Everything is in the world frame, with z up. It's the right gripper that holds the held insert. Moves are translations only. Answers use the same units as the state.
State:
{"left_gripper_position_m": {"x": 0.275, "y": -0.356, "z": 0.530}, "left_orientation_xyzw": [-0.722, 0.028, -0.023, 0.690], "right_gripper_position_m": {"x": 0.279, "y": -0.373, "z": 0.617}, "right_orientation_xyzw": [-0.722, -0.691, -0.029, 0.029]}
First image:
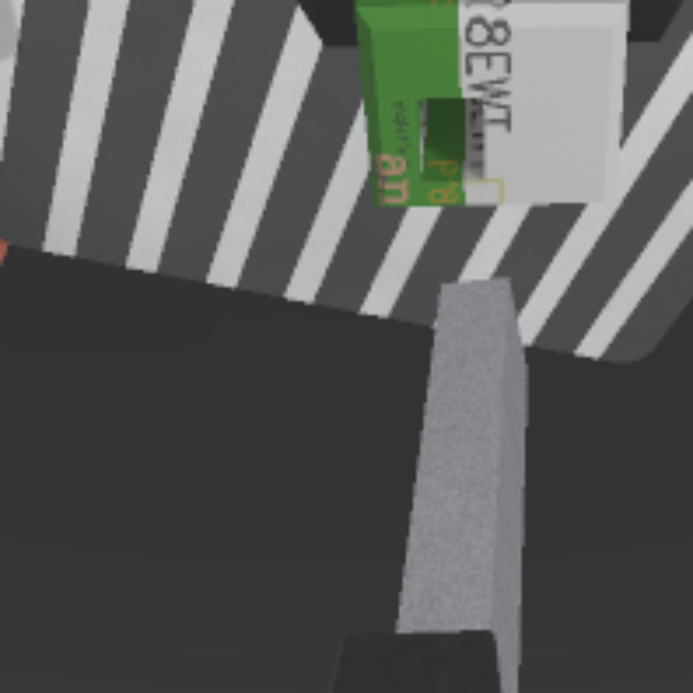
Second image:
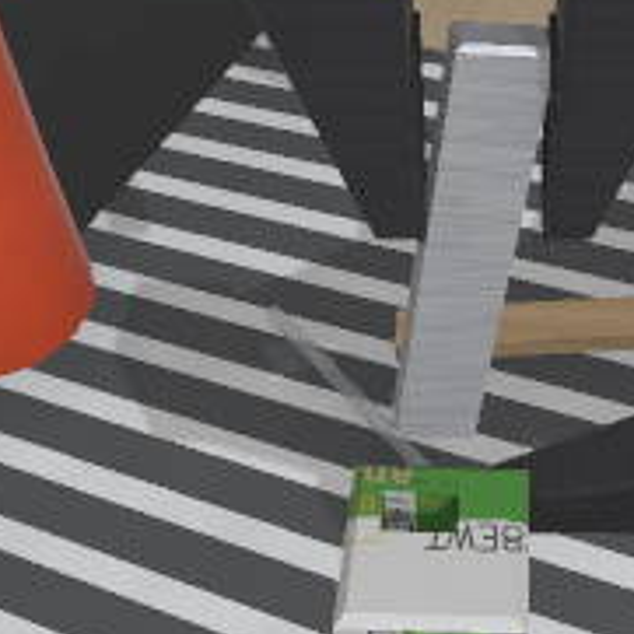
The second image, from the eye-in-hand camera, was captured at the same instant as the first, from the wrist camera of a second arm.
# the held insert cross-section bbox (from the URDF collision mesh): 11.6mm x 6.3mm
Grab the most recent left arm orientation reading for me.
[-0.722, 0.028, -0.023, 0.690]
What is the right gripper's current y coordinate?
-0.373 m
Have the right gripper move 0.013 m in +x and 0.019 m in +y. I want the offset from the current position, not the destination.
{"x": 0.013, "y": 0.019, "z": 0.000}
